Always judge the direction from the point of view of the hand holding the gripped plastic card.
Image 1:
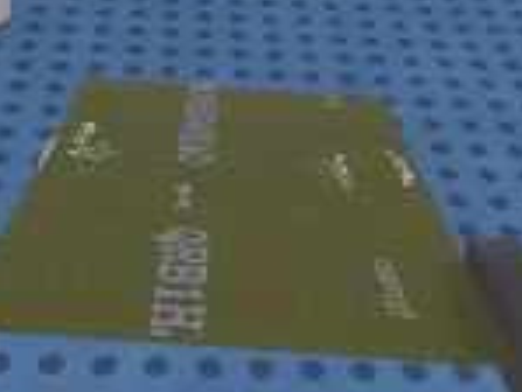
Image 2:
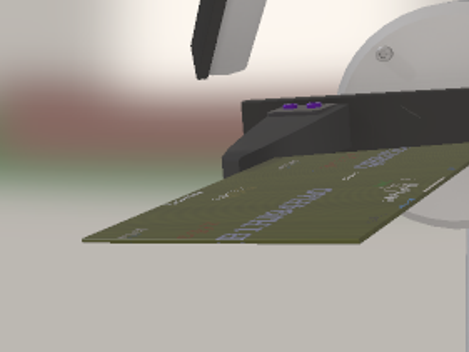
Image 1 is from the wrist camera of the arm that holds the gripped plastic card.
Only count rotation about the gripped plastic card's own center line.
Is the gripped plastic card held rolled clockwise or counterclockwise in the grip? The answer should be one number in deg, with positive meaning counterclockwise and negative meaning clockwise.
-4
